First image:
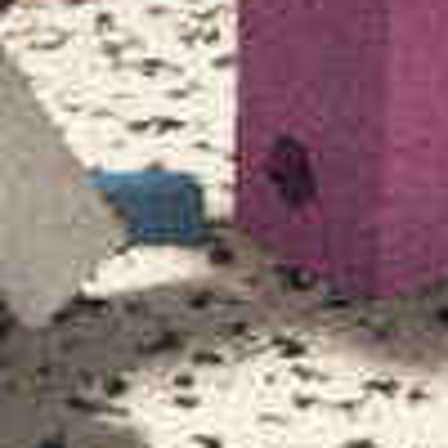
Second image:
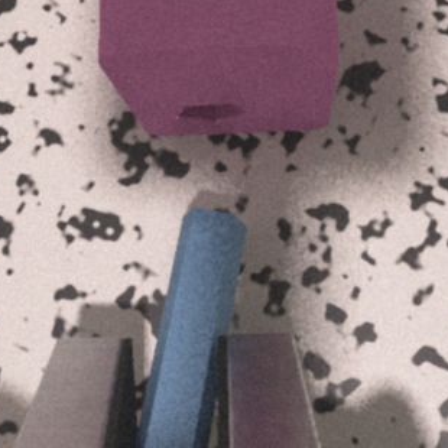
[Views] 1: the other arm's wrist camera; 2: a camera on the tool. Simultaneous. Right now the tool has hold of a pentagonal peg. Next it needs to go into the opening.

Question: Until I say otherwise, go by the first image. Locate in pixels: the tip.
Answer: (190, 209)
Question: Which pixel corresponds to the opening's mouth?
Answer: (289, 172)
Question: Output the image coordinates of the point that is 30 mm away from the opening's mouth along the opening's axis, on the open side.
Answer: (98, 227)
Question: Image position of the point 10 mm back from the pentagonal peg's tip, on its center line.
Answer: (118, 212)
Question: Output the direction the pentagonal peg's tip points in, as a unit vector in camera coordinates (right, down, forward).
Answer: [0.90, -0.05, 0.44]
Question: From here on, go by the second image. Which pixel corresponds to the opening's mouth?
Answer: (212, 113)
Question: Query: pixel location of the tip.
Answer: (215, 218)
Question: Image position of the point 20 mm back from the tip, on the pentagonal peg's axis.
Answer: (188, 355)
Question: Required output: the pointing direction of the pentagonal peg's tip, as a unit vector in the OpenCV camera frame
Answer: [0.18, -0.90, 0.39]
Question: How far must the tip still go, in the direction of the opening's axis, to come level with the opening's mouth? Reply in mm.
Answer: 15.9 mm
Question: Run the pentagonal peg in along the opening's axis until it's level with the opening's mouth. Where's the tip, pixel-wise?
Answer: (212, 115)
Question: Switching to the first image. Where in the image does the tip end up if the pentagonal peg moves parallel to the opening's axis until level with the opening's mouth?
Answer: (289, 180)
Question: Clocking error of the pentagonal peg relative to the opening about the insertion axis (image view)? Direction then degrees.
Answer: CW 4.3 deg
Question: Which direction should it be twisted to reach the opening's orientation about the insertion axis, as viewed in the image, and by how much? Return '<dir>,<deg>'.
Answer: counterclockwise,4.3
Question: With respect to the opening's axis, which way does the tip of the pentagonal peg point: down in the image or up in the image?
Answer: down
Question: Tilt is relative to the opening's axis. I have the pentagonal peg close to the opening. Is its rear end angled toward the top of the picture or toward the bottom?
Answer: Top
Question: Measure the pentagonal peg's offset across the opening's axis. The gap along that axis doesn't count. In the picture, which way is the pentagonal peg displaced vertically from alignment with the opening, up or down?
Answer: Down
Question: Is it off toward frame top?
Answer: No
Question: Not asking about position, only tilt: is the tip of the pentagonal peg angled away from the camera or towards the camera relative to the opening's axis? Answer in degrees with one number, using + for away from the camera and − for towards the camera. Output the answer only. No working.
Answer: -6.3
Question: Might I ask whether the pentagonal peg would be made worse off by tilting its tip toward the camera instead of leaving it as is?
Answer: Yes
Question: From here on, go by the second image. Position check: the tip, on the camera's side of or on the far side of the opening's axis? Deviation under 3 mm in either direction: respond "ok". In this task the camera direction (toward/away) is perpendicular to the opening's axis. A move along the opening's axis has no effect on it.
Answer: ok
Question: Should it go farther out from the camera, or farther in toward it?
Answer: Farther in toward the camera, 1.2 mm.
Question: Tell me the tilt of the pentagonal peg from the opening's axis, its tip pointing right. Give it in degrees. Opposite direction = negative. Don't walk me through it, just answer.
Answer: 12.1
